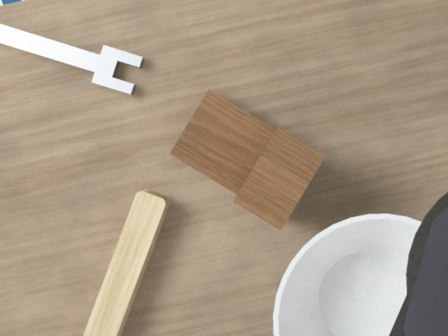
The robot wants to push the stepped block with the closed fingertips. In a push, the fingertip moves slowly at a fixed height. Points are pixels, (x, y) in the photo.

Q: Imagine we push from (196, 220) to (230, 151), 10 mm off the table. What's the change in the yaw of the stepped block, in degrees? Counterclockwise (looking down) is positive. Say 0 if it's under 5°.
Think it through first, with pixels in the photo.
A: In the photo, it goes mostly up.
The center of mass is at (261, 165).
The push's line passes left of the center of mass.
Pushing up, left of the center of mass, turns it clockwise.
Answer: -33
